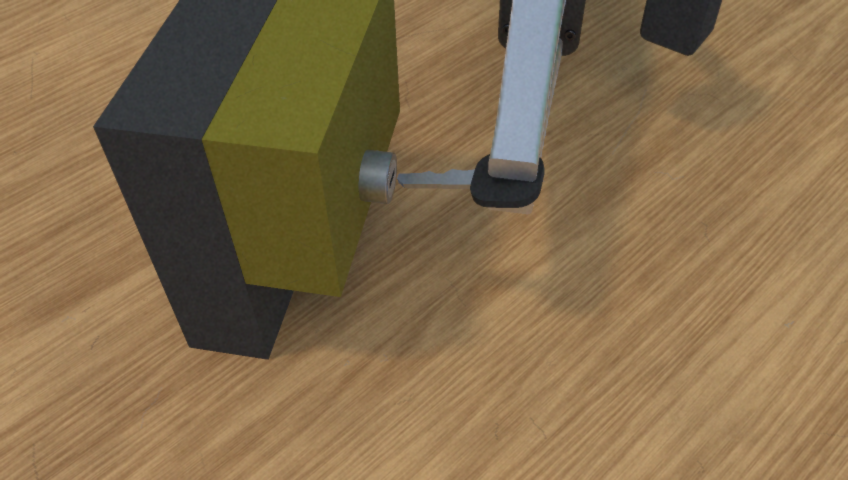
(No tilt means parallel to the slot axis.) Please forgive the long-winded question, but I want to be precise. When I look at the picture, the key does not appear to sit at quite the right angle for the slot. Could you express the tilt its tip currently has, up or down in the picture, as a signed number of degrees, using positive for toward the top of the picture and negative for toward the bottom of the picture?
-6°
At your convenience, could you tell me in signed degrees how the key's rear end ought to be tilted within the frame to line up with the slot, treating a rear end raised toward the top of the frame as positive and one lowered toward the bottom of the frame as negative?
-6°
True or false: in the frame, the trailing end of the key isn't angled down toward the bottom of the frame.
True
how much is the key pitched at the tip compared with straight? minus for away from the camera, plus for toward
-12°
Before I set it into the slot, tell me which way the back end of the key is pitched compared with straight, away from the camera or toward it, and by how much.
Toward the camera by 12°
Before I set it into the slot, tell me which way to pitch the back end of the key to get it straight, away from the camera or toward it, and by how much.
Away from the camera by 12°
